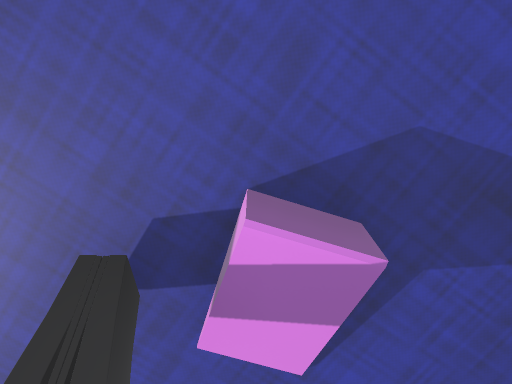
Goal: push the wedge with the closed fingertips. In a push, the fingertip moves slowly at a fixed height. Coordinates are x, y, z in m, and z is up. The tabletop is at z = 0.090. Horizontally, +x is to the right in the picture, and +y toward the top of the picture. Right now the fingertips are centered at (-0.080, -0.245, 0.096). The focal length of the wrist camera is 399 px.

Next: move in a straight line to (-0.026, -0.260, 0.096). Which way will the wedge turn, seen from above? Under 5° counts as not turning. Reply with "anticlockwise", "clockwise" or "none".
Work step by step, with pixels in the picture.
The push goes from (111, 276) to (288, 319).
In the picture, it goes mostly right.
The center of mass is at (285, 279). Projected to the push's height, it's at (284, 274).
The push's line passes below the center of mass.
Pushing right, below the center of mass, turns it counterclockwise.
Answer: anticlockwise

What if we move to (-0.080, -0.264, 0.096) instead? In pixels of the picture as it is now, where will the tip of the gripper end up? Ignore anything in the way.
(117, 331)
